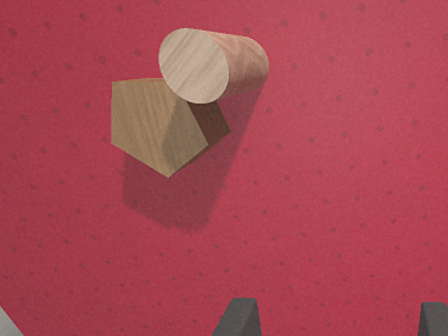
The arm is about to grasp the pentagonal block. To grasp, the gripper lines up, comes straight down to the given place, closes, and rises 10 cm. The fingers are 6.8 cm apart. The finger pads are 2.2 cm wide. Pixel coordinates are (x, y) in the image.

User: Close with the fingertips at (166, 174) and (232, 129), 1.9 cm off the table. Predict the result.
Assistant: It's held firmly, and lifts cleanly.
